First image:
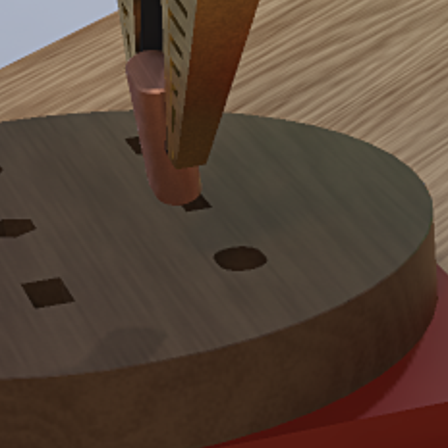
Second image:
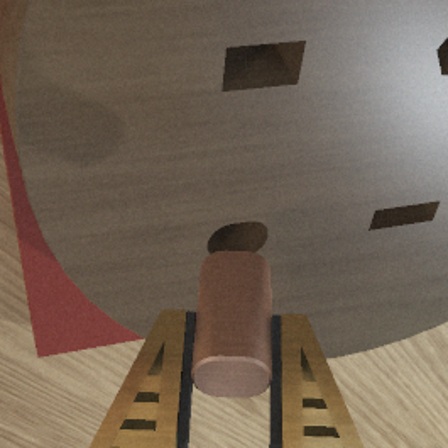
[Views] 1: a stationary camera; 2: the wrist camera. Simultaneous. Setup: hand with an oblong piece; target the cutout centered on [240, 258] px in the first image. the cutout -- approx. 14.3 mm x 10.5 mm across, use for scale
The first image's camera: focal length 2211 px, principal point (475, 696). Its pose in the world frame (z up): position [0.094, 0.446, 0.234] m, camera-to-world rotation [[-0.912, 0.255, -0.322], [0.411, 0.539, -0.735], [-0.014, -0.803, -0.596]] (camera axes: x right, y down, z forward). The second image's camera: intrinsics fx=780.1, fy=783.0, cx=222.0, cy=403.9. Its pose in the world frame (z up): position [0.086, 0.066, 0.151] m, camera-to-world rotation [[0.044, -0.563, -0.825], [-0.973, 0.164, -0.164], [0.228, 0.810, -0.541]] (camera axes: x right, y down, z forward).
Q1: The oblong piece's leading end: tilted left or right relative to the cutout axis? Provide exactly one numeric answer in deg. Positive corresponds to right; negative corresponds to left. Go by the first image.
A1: +3
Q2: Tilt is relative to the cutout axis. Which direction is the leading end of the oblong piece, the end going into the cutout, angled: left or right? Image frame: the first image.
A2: right
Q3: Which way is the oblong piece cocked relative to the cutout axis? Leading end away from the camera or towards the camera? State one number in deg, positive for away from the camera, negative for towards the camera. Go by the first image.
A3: +21
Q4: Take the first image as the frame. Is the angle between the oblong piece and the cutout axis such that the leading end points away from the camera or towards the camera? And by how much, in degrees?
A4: 21° away
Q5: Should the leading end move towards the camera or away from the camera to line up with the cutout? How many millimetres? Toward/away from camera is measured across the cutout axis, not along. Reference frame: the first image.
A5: 12.1 mm away
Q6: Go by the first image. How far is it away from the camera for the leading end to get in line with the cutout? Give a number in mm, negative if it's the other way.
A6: +12.1
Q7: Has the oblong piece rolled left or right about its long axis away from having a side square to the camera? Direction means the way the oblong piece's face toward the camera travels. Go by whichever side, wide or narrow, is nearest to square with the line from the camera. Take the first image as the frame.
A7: right
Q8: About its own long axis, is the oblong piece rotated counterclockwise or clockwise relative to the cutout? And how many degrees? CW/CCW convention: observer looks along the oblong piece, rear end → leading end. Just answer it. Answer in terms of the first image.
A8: 3° counterclockwise
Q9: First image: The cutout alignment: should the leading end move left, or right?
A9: right
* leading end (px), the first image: (175, 185)
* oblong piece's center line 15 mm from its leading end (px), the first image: (164, 127)
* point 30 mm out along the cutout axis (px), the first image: (225, 121)
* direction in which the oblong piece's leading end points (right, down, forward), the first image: [0.04, 0.58, 0.81]
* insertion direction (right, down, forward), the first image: [0.04, 0.84, 0.54]
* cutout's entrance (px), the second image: (237, 240)
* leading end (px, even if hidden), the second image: (235, 270)
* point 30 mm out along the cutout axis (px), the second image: (283, 343)
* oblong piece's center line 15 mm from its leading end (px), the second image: (233, 322)
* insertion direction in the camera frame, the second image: [-0.30, -0.80, 0.52]
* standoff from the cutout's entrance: 21.5 mm
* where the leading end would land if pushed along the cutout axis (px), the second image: (203, 195)
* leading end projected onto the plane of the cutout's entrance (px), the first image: (187, 284)
